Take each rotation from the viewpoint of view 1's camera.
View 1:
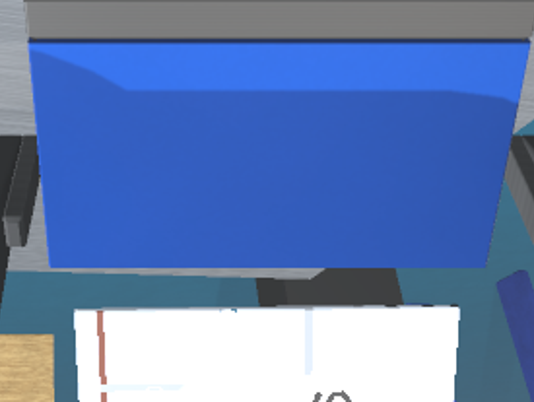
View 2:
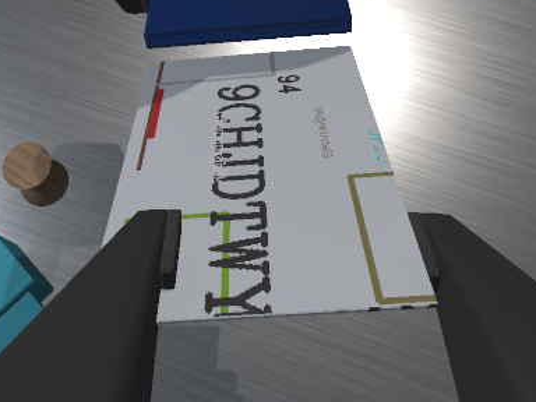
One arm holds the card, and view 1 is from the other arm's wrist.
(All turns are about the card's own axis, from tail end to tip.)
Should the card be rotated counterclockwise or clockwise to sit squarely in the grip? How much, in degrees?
Counterclockwise, 6°
